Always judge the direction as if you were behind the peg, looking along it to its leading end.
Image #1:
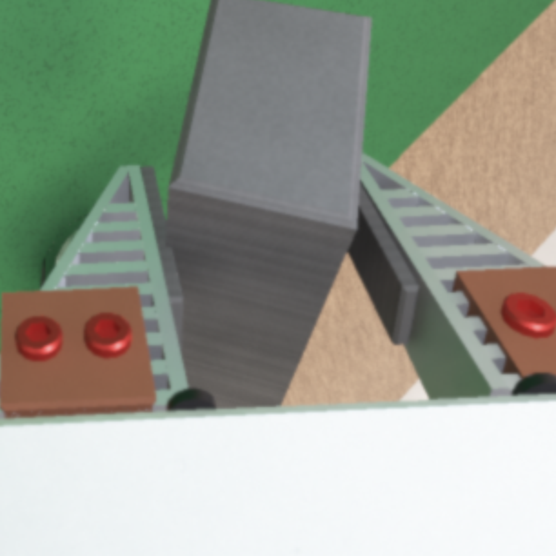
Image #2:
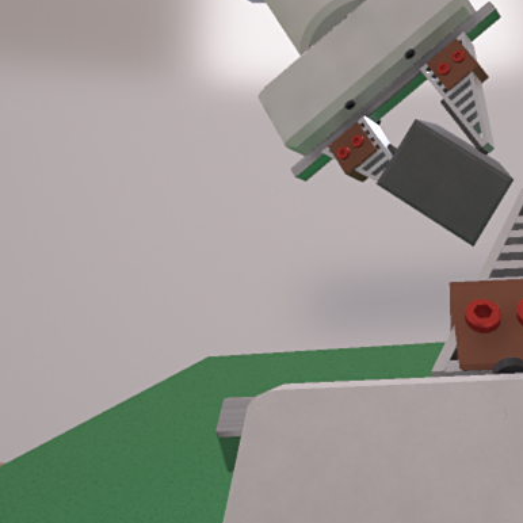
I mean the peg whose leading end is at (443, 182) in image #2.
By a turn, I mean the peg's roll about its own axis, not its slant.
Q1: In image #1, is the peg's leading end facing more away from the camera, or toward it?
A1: Away

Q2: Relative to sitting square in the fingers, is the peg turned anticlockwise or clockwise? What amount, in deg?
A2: Clockwise, 19.1°
